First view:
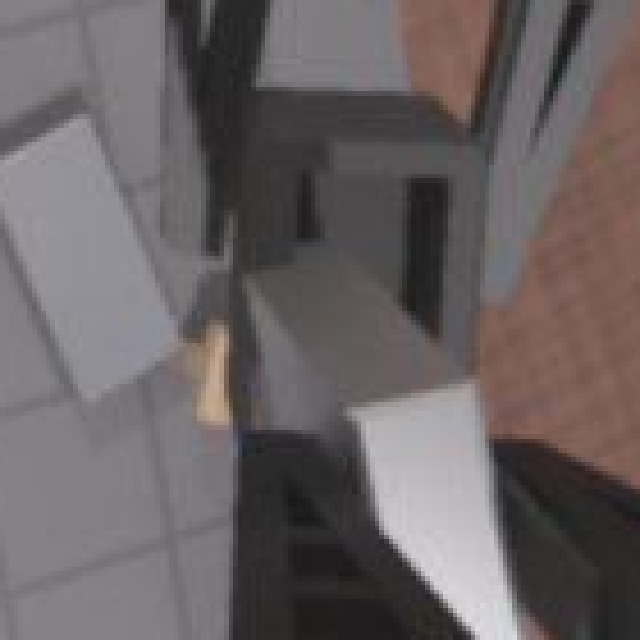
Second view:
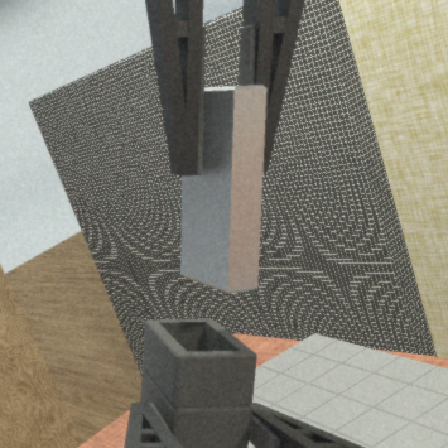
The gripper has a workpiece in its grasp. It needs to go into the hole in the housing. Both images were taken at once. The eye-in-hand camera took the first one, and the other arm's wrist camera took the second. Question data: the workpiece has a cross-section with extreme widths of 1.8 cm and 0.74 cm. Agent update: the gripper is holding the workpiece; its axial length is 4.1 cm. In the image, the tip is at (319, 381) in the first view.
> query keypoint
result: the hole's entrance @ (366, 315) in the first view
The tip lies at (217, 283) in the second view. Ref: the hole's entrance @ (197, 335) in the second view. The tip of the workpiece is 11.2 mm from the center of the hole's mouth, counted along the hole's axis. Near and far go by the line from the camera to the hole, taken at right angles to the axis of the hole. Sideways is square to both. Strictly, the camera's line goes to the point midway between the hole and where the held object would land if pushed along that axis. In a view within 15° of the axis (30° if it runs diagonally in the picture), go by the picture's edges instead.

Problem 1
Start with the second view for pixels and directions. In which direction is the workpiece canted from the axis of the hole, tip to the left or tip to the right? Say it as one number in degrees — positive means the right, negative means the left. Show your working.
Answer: Tip at (217, 283)
30 mm back along its center line: (221, 141)
If it were straight, that would be at (229, 141)
The difference has a component of 7.7 px to the left
At about 4.98 px/mm, that's 7.7 / 4.98 = 1.5 mm
Its tail end leans asin(1.5 / 30) = 3° that way, so its tip points to the right
=> +3

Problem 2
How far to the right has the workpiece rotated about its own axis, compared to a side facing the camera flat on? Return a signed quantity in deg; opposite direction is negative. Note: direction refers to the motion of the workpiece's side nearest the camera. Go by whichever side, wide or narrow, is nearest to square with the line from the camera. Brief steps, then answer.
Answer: Across its tip, its midline runs from (205, 284) to (229, 281)
Square to the camera, that would run from (203, 282) to (232, 283)
So it's rolled about 35° to the right
=> +35

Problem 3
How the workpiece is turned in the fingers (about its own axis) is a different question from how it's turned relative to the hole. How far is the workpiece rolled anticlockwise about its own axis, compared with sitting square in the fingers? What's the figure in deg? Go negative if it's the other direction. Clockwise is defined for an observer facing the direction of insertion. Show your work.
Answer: Across its tip, its midline runs from (205, 284) to (229, 281)
Square in the fingers, that would run from (203, 284) to (231, 282)
So it's rolled about 15° anticlockwise
=> +15

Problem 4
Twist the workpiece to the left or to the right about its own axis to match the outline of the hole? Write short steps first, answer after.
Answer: Across its tip, its midline runs from (205, 284) to (229, 281)
Matched to the hole, that would run from (203, 284) to (231, 282)
So it's rolled about 15° to the right
=> Left

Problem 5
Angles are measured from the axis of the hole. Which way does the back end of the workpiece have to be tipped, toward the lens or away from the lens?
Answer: Away from the lens

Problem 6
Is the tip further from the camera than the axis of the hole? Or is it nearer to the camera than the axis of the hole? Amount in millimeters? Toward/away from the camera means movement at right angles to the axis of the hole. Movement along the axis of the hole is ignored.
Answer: Further, 3.8 mm

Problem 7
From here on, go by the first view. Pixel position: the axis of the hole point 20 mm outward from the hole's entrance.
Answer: (401, 384)

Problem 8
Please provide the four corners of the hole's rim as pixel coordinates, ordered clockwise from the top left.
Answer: (299, 170), (451, 177), (431, 458), (282, 451)

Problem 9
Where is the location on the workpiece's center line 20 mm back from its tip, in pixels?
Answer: (372, 454)

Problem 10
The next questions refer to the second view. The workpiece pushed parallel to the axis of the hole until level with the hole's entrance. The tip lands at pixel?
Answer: (213, 332)

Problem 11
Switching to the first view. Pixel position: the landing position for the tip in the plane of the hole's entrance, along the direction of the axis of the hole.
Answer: (303, 343)
